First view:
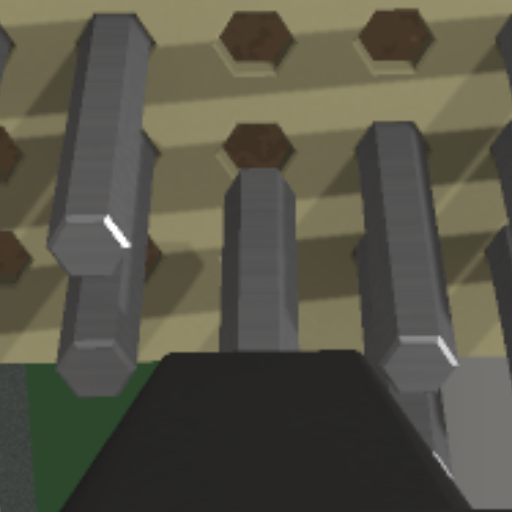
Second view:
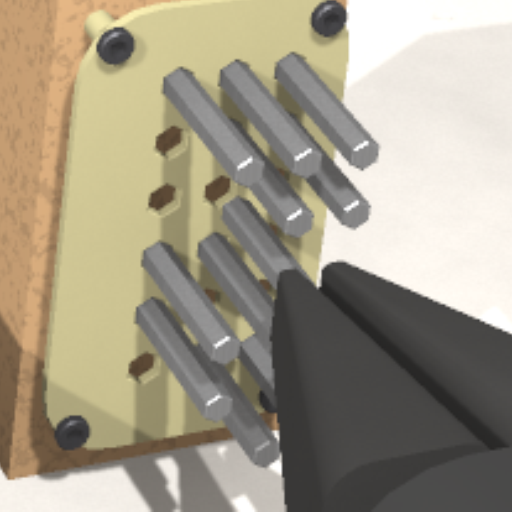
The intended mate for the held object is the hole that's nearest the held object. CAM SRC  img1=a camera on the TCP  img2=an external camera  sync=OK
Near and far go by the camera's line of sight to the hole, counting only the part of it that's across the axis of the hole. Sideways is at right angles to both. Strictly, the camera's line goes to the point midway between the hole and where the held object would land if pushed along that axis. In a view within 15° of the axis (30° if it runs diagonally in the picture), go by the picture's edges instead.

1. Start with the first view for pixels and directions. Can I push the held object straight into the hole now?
Yes. It's lined up and straight, so push it straight in.
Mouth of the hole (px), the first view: (256, 153)
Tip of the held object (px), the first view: (259, 192)
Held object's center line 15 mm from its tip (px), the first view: (259, 302)
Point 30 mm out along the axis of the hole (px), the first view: (257, 379)
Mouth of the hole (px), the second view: (220, 192)
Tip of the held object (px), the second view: (234, 209)
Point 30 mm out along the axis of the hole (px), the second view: (294, 287)
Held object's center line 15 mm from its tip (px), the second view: (271, 256)
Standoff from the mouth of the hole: 5.9 mm
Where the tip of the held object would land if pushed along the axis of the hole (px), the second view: (220, 190)
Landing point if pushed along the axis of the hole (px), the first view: (259, 153)

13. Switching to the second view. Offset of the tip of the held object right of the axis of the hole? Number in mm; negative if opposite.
0.2
